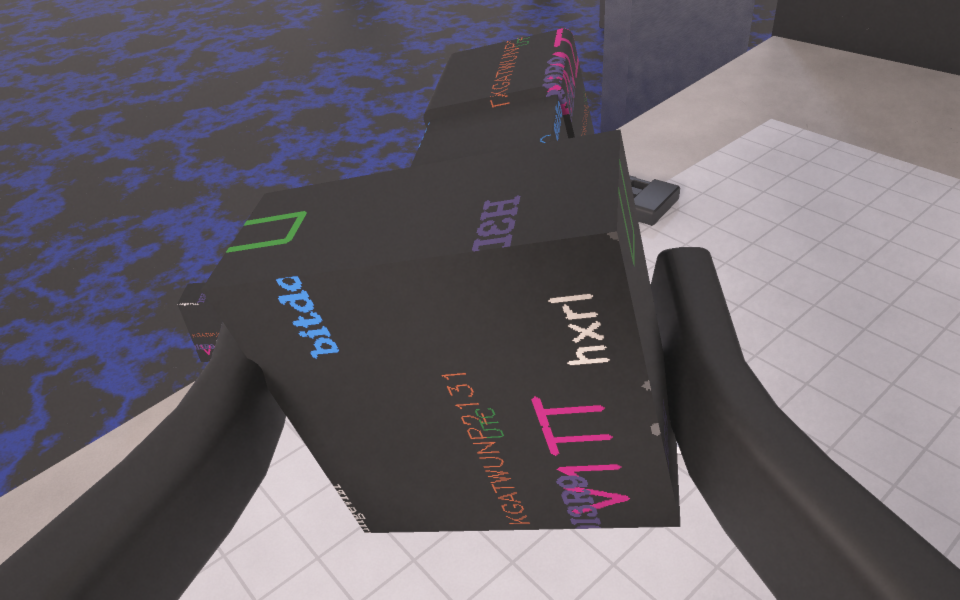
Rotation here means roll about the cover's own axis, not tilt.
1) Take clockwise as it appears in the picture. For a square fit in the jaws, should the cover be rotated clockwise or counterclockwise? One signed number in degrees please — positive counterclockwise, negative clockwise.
-17
